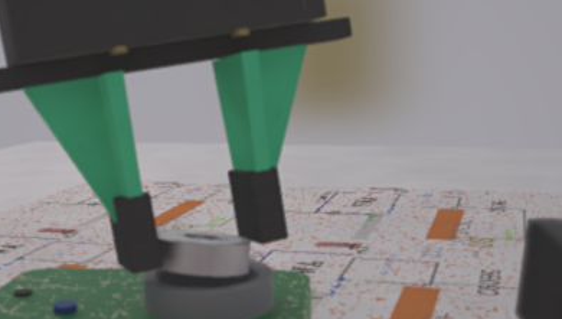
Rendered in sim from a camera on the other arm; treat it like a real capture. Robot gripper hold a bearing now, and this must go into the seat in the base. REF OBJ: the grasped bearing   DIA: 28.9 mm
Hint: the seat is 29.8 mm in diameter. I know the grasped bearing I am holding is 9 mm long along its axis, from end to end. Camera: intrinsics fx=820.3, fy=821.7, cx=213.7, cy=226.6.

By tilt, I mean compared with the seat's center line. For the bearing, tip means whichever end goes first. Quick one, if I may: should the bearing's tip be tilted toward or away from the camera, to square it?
Away
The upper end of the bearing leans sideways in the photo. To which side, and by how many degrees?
Right, 7°
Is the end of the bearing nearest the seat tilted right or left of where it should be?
left
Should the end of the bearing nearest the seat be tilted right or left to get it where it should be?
right
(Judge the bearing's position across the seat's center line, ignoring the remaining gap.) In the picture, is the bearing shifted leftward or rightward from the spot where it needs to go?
It's shifted leftward.
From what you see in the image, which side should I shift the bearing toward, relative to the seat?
The right
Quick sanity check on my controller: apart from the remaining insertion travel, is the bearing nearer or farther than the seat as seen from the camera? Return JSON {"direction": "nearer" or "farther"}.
{"direction": "nearer"}
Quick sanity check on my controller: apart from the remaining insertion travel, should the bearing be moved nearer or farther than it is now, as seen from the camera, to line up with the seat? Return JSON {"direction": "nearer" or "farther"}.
{"direction": "farther"}
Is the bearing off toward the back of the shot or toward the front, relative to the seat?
Toward the front
